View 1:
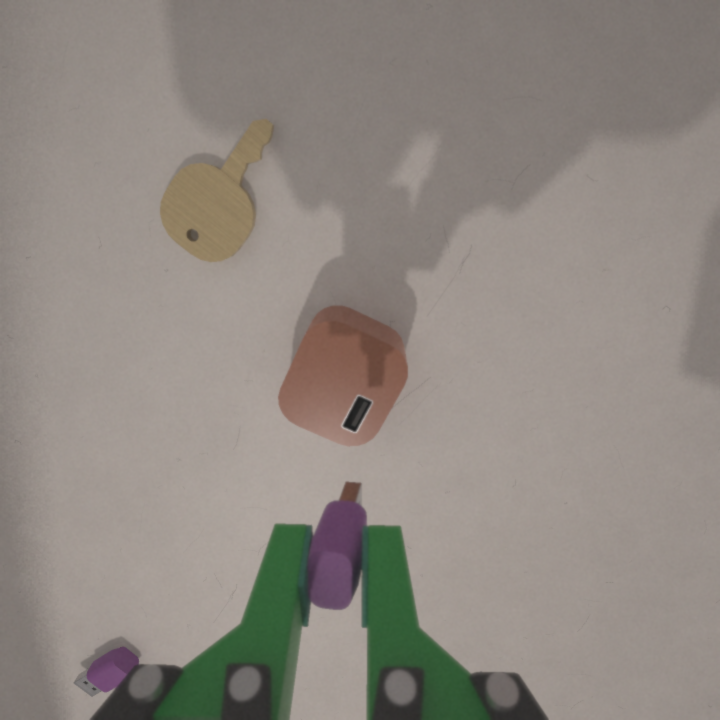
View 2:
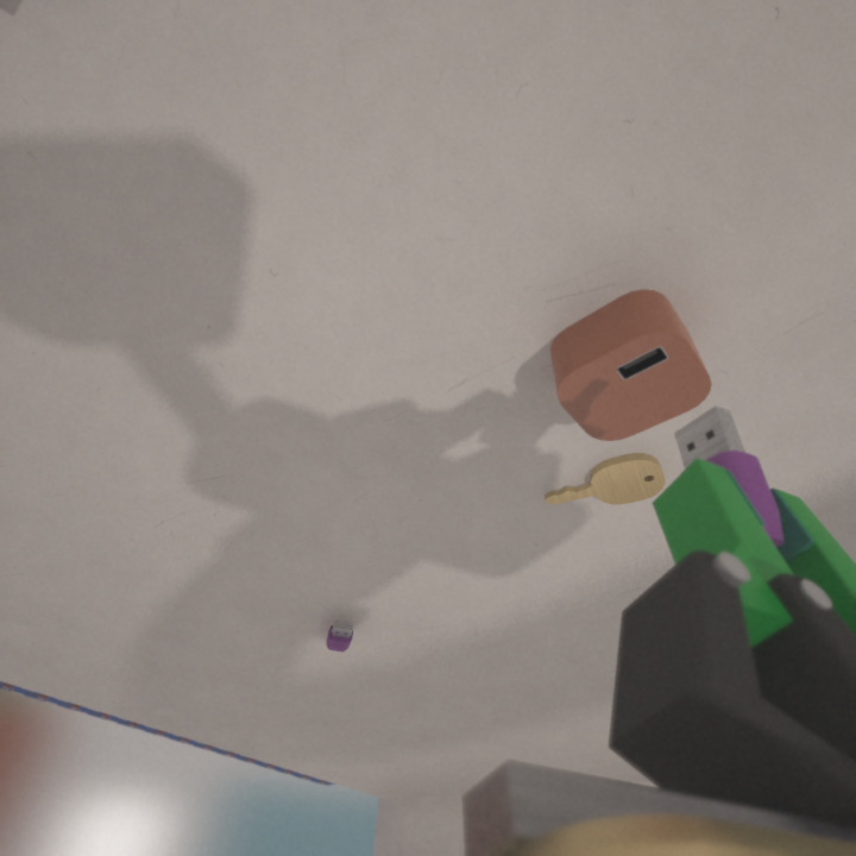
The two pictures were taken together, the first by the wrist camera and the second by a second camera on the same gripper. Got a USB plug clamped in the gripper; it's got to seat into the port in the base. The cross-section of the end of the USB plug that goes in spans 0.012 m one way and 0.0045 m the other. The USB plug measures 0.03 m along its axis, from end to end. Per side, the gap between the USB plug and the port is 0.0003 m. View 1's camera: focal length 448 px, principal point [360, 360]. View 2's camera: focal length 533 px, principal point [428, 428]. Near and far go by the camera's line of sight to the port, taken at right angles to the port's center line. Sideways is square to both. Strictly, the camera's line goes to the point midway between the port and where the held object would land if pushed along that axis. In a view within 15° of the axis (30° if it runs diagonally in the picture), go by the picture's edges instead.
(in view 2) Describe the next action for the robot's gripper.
Tilt the USB plug's back end 3 deg right and 10 deg to the near side, pivoting on its leading end. Twist it 26 deg clockwise, as seen from its back end. Shift the USB plug 7.8 mm left and 6.0 mm to the far side. Then push it straight in.

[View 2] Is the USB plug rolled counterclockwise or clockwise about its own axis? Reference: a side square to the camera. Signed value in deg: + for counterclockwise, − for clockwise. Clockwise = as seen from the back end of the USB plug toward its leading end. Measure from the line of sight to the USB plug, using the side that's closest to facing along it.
35
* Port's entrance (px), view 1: [356, 414]
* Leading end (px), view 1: [353, 502]
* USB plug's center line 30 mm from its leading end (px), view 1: [329, 580]
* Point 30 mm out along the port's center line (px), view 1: [351, 467]
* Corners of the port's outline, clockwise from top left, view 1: [358, 395], [372, 401], [355, 432], [341, 426]
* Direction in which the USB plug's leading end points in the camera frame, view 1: [0.14, -0.21, 0.97]
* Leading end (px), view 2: [700, 421]
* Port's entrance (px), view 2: [641, 363]
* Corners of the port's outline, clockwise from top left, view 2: [616, 368], [660, 346], [668, 358], [624, 379]
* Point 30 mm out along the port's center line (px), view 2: [669, 443]
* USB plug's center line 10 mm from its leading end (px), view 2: [713, 460]
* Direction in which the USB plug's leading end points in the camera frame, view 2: [0.01, -0.83, 0.56]
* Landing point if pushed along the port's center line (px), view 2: [665, 337]
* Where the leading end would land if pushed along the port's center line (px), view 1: [358, 441]
